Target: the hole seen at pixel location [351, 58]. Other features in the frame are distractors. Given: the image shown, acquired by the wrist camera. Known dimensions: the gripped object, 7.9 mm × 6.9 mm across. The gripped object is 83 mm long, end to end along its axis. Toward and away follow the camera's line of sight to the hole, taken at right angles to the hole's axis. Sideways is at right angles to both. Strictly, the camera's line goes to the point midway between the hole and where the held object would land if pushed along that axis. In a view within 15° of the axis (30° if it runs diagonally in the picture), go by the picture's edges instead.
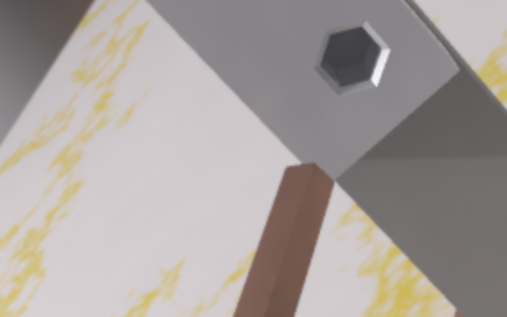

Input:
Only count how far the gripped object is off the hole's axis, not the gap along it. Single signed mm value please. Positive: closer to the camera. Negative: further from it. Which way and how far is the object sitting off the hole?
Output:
-10.4
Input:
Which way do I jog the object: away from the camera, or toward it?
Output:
toward
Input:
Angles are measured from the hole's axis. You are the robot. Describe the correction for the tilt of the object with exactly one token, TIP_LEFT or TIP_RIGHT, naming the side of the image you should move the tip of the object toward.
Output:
TIP_LEFT
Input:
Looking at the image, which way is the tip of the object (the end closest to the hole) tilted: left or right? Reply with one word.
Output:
right
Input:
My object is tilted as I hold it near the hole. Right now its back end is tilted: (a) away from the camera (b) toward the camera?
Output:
a
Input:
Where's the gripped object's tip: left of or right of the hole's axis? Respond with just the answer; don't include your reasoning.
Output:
left
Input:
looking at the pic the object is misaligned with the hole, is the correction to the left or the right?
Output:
to the right
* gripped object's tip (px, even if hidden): [307, 184]
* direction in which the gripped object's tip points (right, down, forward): [0.26, -0.69, 0.67]
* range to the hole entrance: 18.5 cm
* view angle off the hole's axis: 17.0°
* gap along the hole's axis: 11.9 mm
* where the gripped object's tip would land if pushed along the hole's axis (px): [300, 154]
